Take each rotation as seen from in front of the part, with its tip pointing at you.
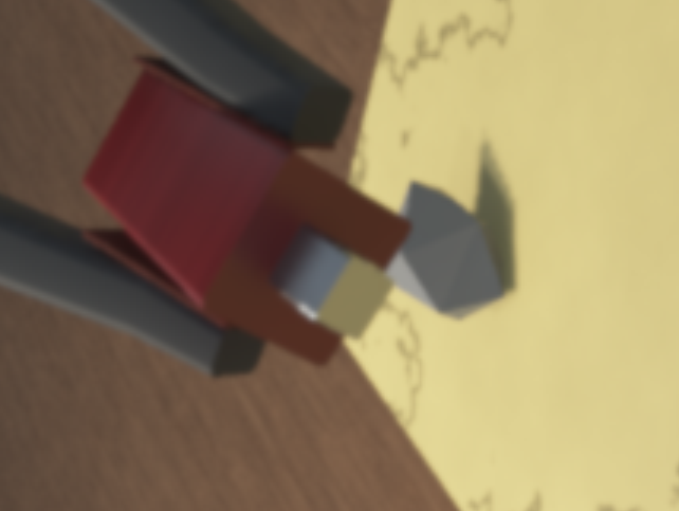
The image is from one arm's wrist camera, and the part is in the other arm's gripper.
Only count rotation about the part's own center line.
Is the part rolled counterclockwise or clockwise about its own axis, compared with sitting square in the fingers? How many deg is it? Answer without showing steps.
Clockwise, 16°
